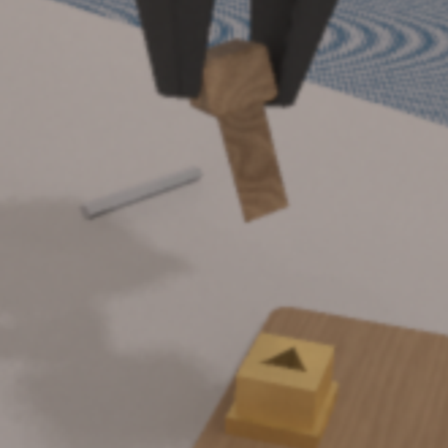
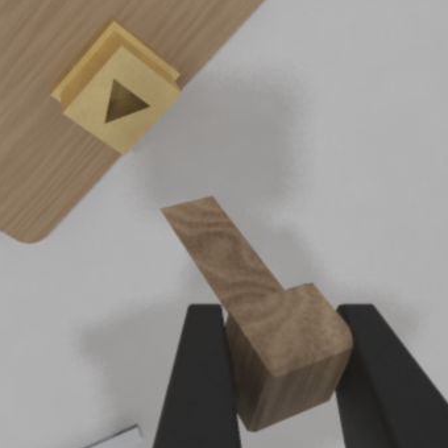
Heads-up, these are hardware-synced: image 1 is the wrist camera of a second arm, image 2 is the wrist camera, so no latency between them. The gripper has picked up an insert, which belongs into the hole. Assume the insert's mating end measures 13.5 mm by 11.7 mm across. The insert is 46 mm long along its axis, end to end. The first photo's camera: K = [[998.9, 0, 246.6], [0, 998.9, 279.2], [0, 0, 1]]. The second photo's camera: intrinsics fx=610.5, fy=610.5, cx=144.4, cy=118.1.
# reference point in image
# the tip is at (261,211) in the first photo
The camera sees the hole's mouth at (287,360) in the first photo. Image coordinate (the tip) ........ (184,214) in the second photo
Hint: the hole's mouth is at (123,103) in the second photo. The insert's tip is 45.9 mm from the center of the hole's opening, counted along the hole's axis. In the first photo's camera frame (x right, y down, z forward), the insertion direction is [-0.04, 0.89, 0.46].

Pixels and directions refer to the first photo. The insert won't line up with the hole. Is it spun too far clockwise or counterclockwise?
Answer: It's spun 39° too far counterclockwise.
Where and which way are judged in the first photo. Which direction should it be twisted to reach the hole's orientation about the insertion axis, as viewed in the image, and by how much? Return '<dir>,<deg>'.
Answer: clockwise,39
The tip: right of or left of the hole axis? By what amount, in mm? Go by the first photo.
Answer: left, 9.9 mm
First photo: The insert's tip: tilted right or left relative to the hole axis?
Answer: right
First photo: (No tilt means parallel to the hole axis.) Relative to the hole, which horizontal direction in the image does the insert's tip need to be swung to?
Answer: Left
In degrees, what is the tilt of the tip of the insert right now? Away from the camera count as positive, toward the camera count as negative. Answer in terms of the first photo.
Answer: -2°
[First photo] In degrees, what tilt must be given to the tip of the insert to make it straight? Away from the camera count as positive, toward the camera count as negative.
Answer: +2°
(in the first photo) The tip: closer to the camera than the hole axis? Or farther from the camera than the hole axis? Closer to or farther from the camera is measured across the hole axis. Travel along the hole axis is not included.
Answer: farther
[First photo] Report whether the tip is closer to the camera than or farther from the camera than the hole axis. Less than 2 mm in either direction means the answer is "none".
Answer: farther
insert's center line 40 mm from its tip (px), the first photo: (225,72)
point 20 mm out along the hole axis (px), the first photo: (291,301)
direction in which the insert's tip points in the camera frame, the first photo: [0.24, 0.88, 0.41]
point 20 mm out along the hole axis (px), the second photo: (134,135)
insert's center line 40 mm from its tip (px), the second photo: (285,361)
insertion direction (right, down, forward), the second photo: [-0.18, -0.43, 0.88]
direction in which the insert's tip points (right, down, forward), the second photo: [-0.41, -0.54, 0.73]
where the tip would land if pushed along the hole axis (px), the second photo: (147,125)
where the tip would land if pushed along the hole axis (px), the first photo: (254,352)
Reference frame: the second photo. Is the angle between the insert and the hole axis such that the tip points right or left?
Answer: left
